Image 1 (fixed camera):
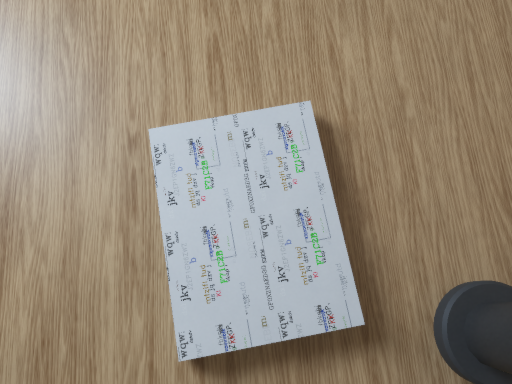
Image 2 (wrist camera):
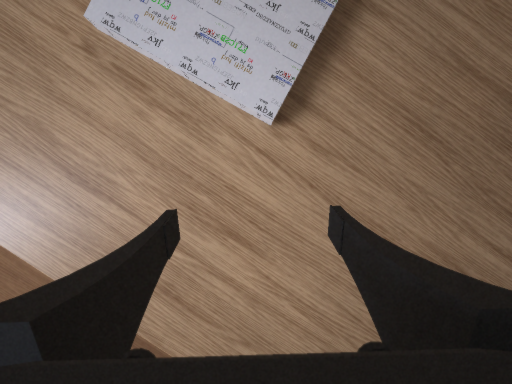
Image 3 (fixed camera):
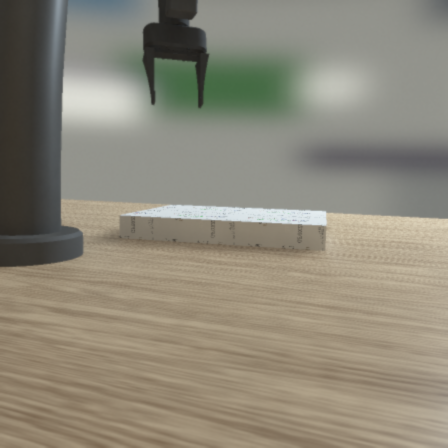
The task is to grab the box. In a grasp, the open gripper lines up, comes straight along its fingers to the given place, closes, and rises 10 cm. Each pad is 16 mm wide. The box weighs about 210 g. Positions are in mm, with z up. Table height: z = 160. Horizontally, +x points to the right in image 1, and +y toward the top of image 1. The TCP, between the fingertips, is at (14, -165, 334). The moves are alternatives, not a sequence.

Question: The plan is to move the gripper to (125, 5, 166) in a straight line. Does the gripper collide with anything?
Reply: Yes

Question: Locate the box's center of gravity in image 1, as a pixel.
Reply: (250, 222)

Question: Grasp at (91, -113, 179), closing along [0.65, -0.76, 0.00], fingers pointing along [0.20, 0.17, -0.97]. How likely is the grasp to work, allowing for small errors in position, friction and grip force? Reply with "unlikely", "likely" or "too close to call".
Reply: unlikely

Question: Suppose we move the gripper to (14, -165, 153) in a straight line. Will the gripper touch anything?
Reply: Yes.

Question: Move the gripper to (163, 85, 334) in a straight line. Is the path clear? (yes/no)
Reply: yes

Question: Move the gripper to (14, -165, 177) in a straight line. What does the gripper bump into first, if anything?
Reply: Nothing
